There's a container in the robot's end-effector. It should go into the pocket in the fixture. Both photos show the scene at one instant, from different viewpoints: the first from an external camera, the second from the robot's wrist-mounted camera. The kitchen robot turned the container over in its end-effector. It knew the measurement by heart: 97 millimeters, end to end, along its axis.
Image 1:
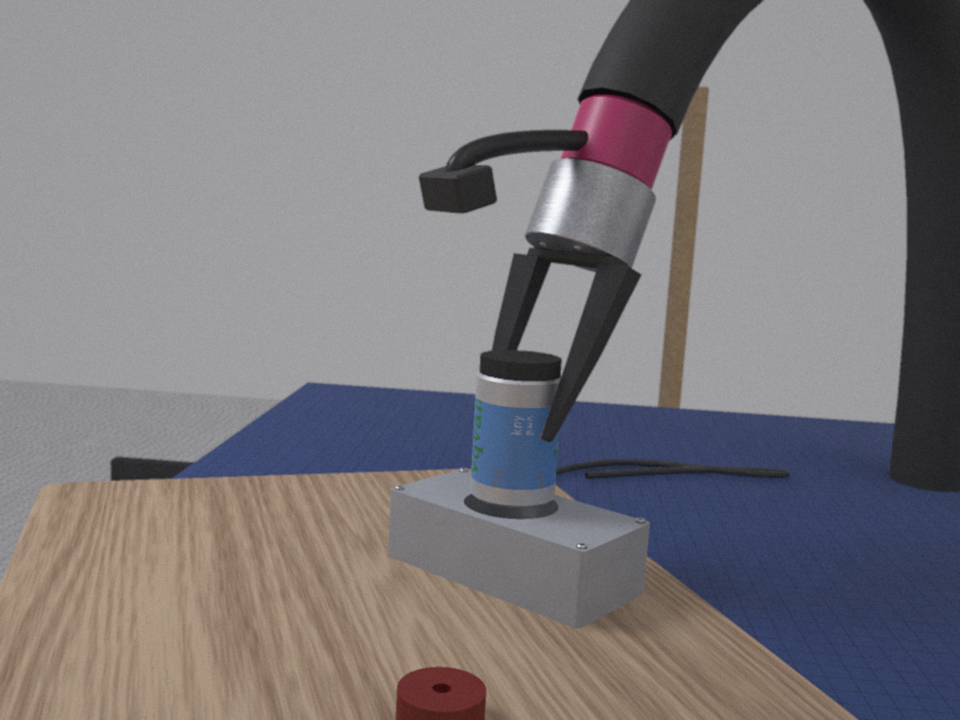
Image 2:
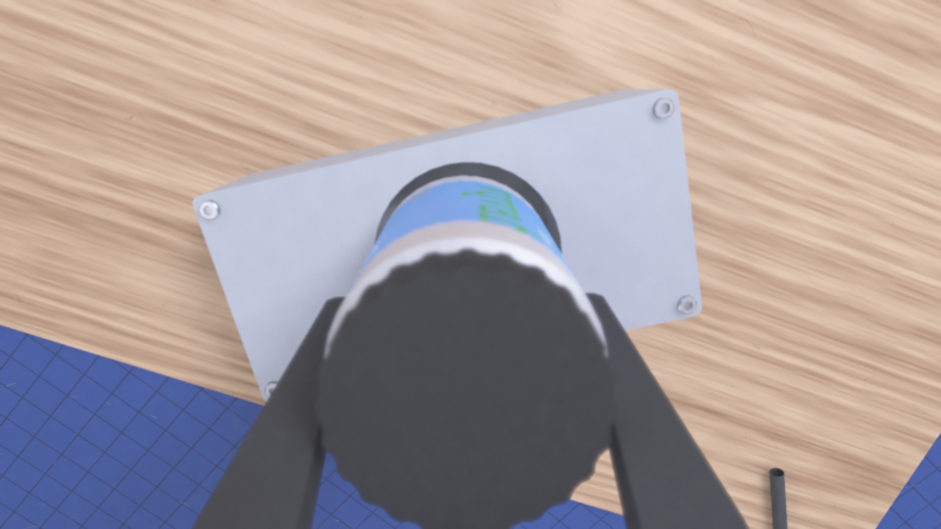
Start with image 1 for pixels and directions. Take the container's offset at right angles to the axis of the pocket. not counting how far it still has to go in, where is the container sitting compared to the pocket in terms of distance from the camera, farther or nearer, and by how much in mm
nearer, 1.3 mm
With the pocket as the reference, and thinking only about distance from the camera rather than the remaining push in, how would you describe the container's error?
Closer to the camera than the target
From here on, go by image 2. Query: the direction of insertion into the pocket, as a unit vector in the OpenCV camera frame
[-0.01, -0.29, 0.96]
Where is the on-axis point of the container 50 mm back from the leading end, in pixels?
[465, 314]
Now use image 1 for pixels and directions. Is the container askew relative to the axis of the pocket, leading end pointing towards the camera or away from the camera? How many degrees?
0 degrees
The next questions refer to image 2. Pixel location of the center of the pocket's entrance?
[468, 256]
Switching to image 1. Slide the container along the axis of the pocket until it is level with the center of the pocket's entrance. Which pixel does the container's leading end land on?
[511, 504]
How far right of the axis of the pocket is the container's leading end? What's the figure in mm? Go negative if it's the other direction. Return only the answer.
0.4
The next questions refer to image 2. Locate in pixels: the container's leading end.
[464, 260]
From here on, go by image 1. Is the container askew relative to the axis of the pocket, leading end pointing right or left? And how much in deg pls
0 degrees
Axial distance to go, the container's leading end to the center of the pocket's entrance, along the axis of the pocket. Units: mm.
6.3 mm
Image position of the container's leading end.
[512, 495]
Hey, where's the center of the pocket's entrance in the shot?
[511, 503]
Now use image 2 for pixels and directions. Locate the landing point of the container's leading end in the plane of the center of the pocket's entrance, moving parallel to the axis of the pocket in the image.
[464, 254]
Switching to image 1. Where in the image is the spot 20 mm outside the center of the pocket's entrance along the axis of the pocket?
[512, 475]
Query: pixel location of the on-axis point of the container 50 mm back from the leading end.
[516, 424]
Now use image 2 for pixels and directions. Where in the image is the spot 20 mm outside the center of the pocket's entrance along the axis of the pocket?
[468, 273]
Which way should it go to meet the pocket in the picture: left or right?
Right
